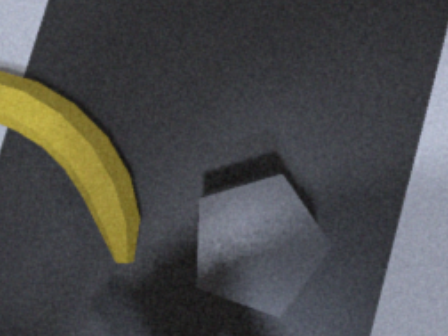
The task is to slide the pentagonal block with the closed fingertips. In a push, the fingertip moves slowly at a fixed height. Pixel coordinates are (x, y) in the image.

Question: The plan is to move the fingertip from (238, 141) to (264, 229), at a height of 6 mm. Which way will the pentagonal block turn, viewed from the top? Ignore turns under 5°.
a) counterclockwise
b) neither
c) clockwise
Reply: c
